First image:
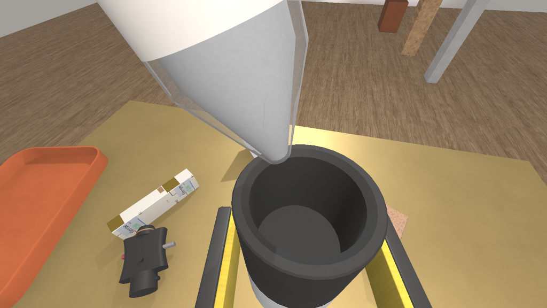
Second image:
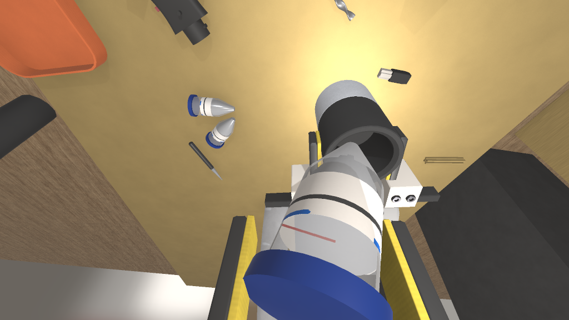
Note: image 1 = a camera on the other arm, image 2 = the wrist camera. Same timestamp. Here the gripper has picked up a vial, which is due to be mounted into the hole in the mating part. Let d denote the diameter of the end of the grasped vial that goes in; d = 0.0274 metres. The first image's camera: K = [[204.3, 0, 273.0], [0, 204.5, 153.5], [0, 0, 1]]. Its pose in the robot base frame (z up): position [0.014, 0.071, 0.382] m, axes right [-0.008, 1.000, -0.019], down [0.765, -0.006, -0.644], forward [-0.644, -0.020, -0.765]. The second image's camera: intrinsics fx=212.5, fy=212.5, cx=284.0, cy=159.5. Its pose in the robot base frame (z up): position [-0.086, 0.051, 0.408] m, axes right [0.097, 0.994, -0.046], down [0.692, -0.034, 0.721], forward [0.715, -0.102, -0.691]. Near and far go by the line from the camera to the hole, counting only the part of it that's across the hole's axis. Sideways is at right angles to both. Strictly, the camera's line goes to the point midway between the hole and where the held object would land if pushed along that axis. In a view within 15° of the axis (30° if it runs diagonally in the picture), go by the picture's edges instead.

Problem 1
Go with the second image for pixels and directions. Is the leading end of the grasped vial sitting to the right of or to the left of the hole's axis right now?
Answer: Left
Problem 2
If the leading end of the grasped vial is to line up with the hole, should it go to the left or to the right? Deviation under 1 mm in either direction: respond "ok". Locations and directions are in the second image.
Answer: Right
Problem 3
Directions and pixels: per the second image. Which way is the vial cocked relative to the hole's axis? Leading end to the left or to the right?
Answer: Right
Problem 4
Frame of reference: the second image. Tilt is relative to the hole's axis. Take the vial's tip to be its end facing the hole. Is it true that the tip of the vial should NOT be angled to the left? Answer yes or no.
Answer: no
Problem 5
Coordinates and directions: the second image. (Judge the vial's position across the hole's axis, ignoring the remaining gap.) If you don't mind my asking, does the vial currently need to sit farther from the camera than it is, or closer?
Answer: farther
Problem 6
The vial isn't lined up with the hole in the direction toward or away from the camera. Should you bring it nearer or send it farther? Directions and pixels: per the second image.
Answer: Farther
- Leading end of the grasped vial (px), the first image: x=278, y=154
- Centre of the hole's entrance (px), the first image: x=307, y=193
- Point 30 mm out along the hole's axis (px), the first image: x=333, y=69
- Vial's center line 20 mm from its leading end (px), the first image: x=247, y=86
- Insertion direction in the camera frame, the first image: [0.00, 0.72, 0.70]
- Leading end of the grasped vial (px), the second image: x=351, y=148
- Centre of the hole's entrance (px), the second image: x=362, y=159
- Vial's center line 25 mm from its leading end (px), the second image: x=340, y=189
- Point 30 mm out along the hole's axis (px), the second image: x=383, y=213
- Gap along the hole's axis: 3 mm
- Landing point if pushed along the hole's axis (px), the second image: x=349, y=143
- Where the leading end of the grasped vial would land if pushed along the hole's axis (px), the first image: x=277, y=163
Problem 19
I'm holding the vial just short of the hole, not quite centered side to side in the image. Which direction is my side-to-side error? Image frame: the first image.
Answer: Leftward.
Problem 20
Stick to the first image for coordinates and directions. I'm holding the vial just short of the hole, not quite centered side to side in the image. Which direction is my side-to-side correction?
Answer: Rightward.
